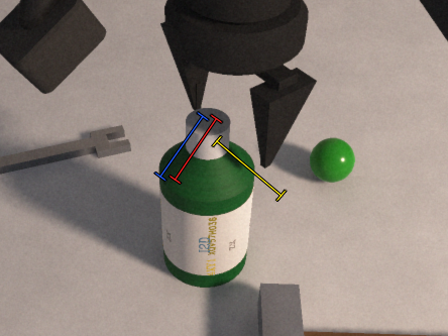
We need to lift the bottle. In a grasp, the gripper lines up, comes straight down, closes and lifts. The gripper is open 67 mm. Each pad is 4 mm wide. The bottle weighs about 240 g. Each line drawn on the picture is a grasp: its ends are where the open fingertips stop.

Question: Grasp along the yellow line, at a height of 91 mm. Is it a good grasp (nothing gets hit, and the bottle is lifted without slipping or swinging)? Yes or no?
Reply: No
